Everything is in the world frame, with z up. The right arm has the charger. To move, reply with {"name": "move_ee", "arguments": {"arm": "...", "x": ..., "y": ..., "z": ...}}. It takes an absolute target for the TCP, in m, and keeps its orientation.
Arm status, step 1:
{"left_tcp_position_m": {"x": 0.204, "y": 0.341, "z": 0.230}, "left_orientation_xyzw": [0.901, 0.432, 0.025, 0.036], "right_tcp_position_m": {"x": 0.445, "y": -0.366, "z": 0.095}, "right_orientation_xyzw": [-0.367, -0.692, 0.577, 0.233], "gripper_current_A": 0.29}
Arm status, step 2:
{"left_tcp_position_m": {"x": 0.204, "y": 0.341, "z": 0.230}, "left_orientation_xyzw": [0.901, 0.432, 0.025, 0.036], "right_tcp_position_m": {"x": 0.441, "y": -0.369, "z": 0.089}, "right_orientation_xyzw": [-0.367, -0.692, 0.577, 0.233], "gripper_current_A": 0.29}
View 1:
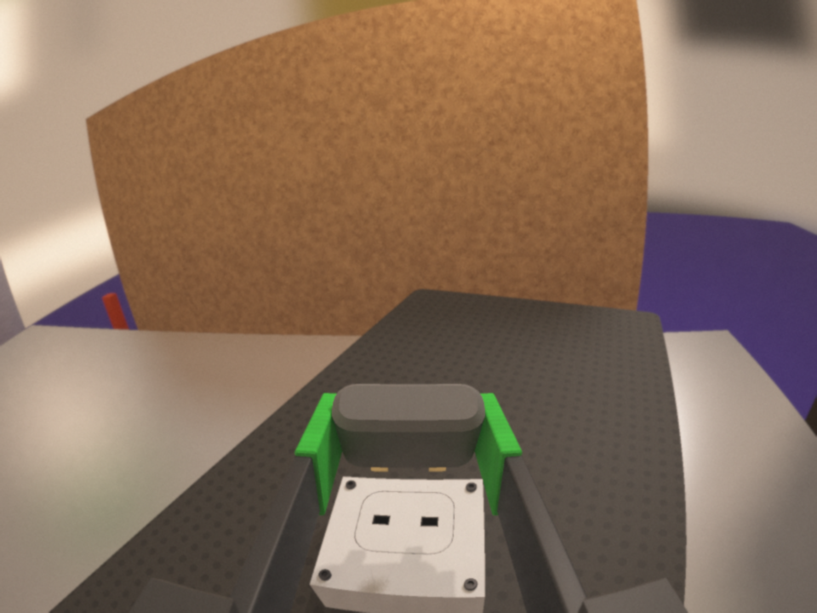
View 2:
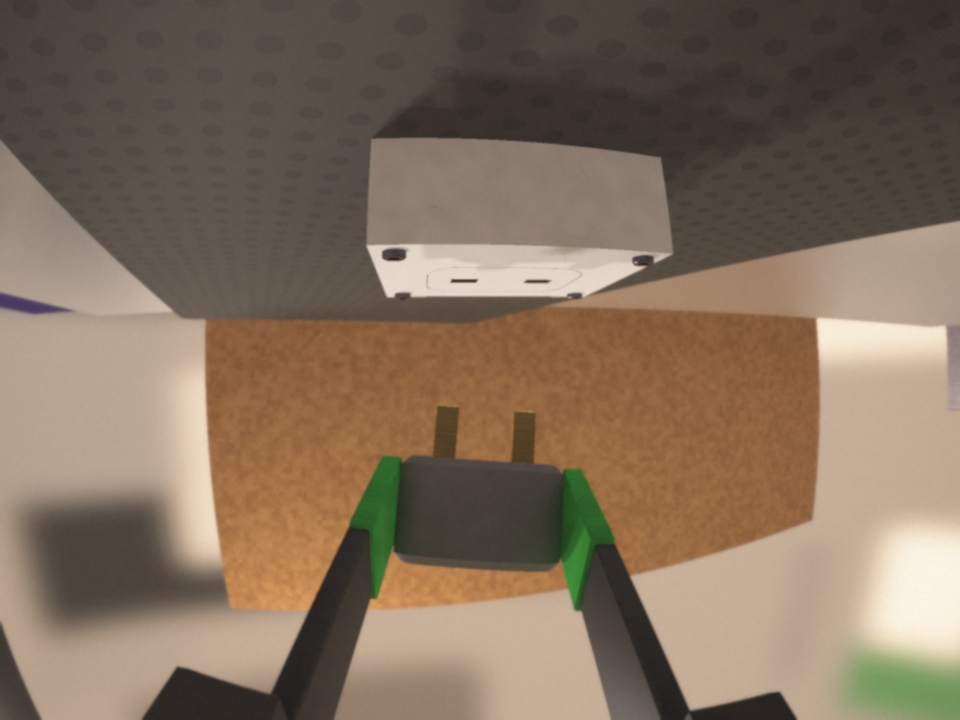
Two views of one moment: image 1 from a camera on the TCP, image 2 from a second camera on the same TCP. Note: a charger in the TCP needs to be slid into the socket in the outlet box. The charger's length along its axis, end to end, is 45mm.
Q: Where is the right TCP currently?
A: {"x": 0.441, "y": -0.369, "z": 0.089}

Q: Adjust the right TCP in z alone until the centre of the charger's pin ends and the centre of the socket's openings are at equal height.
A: {"name": "move_ee", "arguments": {"arm": "right", "x": 0.441, "y": -0.369, "z": 0.052}}

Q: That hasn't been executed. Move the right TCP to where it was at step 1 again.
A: {"name": "move_ee", "arguments": {"arm": "right", "x": 0.445, "y": -0.366, "z": 0.095}}
